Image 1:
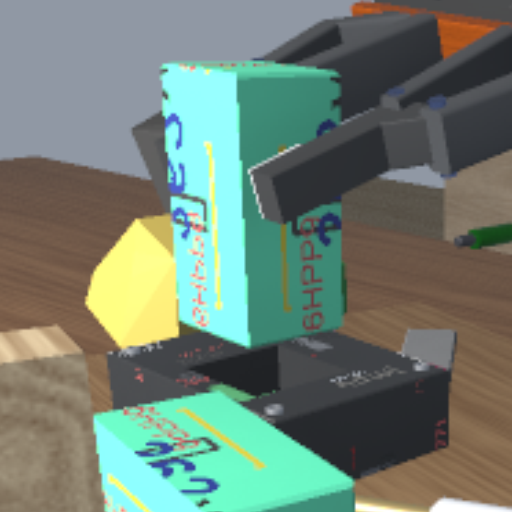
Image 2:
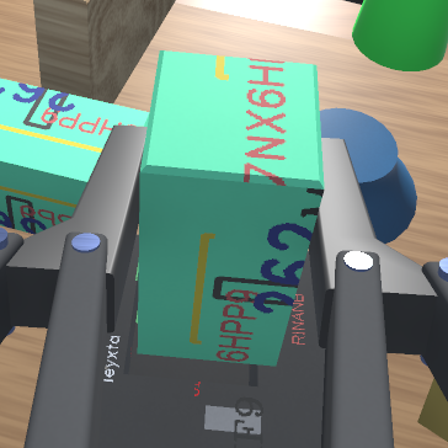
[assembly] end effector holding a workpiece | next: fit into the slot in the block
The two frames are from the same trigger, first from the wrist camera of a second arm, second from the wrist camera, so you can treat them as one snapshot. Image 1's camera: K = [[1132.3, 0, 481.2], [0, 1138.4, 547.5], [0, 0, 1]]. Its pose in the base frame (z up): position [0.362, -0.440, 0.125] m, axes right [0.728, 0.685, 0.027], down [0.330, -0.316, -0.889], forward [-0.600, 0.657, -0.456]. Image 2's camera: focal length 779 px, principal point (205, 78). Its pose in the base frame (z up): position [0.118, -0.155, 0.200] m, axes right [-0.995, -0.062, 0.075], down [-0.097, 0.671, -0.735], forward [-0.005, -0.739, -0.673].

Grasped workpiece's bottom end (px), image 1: (261, 326)
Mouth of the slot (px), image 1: (267, 369)
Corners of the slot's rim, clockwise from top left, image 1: (184, 368), (277, 345), (348, 370), (255, 397)
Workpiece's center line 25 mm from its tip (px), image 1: (257, 233)
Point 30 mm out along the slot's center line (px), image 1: (260, 260)
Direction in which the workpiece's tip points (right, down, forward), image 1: [-0.05, 0.89, 0.45]
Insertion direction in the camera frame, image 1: [-0.03, 0.89, 0.46]
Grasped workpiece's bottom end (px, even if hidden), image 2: (210, 300)
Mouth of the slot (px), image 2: (195, 319)
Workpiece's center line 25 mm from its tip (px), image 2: (218, 240)
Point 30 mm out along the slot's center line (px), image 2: (204, 249)
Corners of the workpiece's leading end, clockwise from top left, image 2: (156, 243), (271, 254), (271, 363), (142, 352)
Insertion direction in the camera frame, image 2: [-0.07, 0.74, 0.67]
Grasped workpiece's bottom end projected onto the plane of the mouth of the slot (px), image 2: (206, 324)
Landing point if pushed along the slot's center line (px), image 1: (263, 366)
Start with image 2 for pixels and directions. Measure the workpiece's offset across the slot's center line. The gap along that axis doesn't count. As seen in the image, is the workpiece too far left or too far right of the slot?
Too far right
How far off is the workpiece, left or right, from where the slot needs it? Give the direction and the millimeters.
3.0 mm right
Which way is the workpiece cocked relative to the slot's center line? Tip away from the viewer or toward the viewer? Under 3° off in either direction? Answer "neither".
neither
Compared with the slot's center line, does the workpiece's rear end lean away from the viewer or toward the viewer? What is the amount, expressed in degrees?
1° toward
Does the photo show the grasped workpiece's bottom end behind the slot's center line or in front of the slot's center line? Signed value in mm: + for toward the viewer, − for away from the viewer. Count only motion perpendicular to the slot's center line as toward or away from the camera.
1.0
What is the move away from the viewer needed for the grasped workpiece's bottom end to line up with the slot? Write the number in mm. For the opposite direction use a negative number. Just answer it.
1.0
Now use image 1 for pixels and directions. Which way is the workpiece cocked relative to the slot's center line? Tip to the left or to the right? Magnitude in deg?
1° left
